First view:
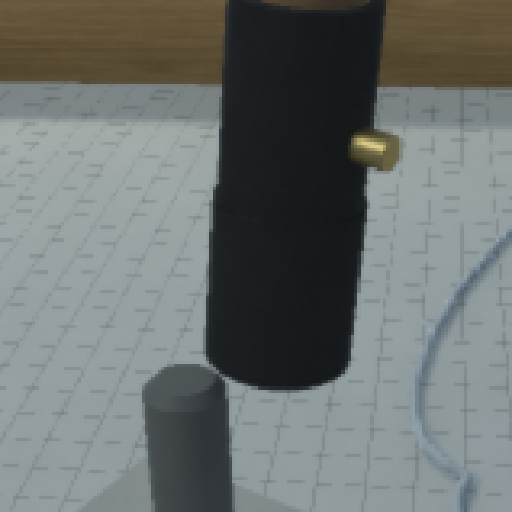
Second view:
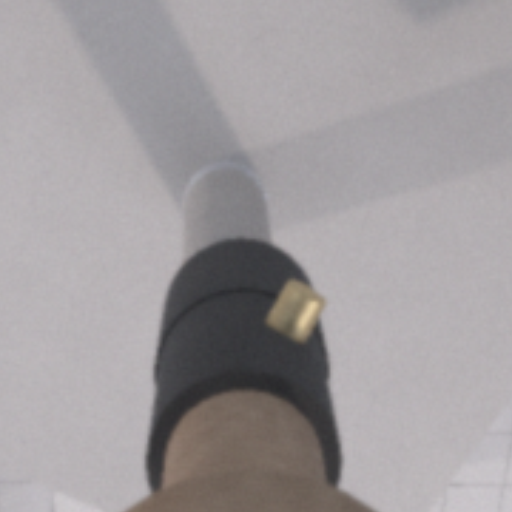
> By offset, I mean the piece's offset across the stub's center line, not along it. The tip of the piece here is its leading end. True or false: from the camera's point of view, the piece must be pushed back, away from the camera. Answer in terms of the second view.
True

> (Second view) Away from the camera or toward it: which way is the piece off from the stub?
toward

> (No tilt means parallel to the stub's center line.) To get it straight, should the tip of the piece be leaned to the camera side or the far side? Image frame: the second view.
Lean it 6° to the camera side.

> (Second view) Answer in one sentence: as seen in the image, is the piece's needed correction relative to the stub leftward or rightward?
Its needed correction is leftward.

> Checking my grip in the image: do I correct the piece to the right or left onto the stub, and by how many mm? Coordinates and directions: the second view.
Left, 0.9 mm

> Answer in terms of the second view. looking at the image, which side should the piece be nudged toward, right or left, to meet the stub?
left
